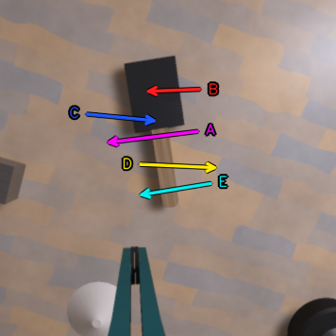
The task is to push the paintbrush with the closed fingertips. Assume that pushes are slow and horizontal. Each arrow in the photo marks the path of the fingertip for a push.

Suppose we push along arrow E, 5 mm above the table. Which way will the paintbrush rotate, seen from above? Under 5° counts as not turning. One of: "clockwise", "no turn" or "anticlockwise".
clockwise
